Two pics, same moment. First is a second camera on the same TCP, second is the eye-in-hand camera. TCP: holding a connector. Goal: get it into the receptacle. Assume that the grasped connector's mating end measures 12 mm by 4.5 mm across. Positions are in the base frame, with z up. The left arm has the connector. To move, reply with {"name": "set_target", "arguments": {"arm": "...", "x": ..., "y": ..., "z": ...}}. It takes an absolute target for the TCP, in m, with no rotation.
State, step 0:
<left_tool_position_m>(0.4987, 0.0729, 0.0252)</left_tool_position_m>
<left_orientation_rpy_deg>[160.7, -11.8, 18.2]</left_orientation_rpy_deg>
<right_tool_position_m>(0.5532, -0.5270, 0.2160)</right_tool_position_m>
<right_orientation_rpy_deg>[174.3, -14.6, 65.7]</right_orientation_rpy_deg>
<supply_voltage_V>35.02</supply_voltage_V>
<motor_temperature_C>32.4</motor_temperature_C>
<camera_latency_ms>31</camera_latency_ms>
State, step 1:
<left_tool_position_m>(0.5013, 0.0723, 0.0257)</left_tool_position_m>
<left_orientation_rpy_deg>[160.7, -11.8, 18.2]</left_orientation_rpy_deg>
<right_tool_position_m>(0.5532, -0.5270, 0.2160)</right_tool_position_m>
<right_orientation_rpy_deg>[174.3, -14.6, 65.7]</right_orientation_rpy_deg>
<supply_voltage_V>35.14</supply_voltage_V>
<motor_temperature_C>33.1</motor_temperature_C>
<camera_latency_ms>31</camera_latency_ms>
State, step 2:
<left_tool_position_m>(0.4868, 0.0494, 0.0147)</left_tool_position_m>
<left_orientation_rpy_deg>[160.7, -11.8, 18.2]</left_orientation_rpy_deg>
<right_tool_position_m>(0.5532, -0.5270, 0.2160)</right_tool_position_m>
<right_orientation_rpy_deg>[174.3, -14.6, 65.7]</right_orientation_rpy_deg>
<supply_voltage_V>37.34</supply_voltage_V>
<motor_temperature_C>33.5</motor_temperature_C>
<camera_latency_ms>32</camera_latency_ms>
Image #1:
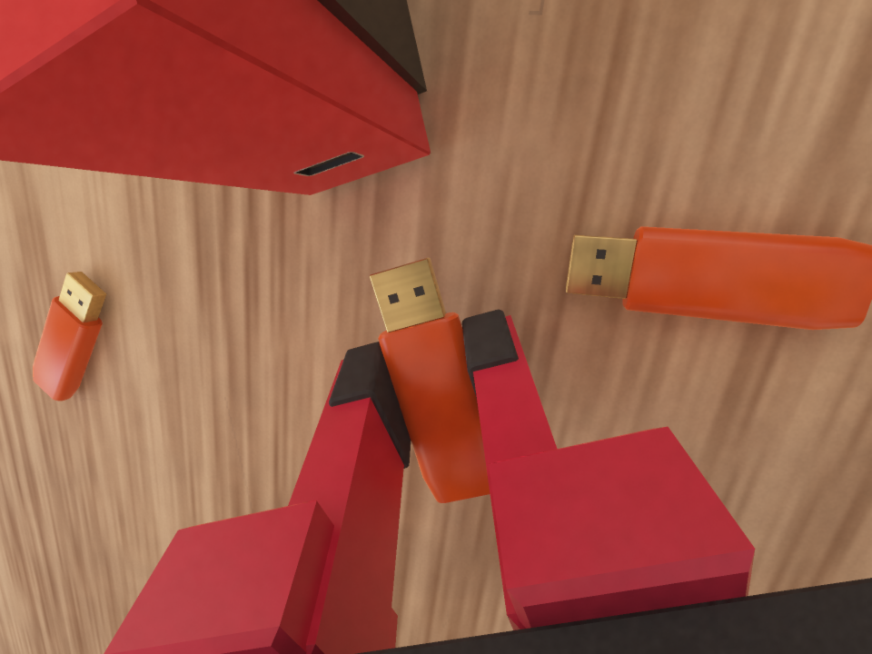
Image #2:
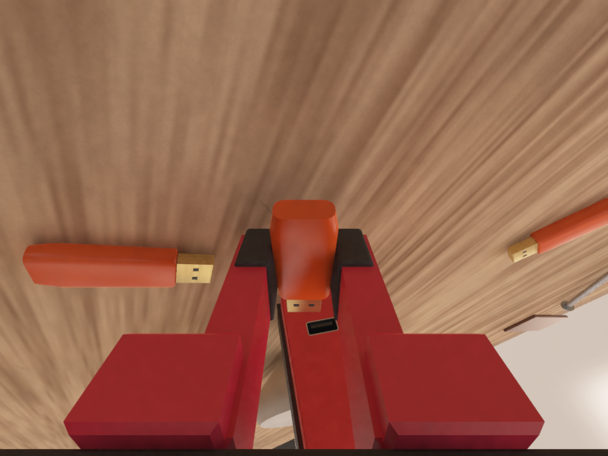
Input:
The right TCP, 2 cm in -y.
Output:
{"name": "set_target", "arguments": {"arm": "right", "x": 0.5532, "y": -0.5470, "z": 0.2160}}
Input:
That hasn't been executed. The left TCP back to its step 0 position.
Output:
{"name": "set_target", "arguments": {"arm": "left", "x": 0.4987, "y": 0.0729, "z": 0.0252}}
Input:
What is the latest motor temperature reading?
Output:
33.5 C
